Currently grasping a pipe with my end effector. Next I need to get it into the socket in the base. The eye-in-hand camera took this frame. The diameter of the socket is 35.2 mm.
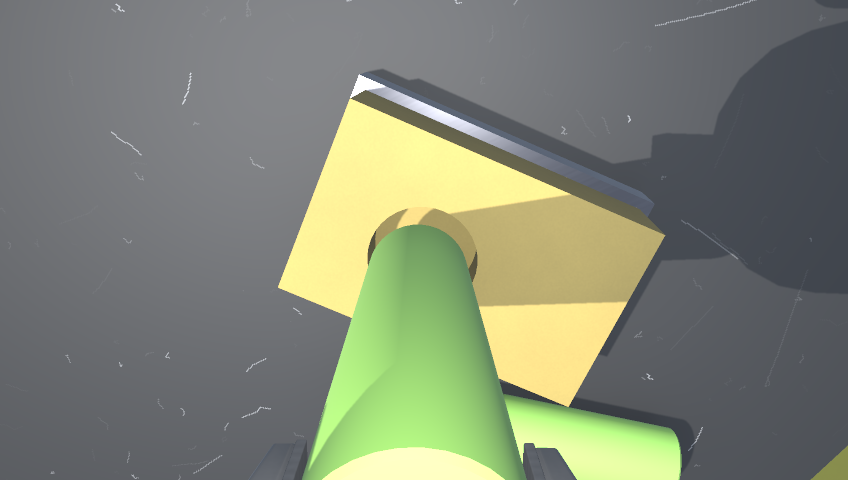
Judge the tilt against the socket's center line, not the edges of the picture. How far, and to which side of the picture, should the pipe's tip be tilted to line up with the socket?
3° to the right
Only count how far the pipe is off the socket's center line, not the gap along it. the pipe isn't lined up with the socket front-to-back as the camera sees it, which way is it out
back, away from the camera
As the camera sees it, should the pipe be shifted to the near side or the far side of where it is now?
the near side
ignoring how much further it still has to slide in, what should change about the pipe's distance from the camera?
make it closer
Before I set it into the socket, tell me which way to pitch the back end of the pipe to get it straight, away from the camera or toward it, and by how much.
Away from the camera by 6°
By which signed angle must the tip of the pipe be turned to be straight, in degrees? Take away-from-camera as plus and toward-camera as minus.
-6°
